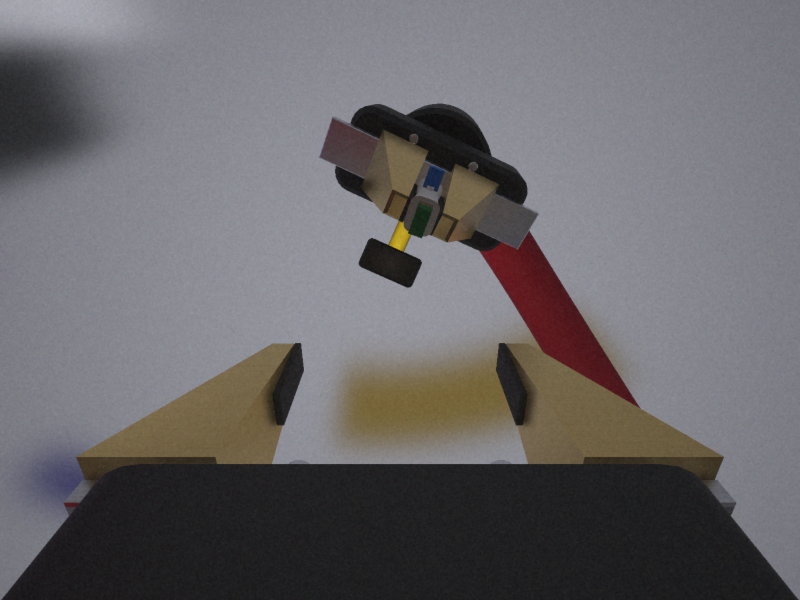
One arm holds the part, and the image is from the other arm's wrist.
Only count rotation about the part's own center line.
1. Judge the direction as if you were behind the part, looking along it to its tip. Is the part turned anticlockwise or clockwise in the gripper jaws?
clockwise
